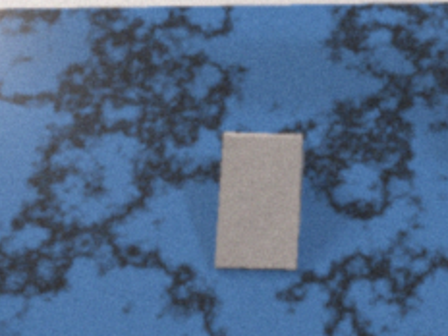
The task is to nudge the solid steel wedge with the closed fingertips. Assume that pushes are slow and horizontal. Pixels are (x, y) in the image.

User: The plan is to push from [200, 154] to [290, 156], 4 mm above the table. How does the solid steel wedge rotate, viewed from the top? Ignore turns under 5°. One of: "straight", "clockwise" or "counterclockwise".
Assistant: clockwise
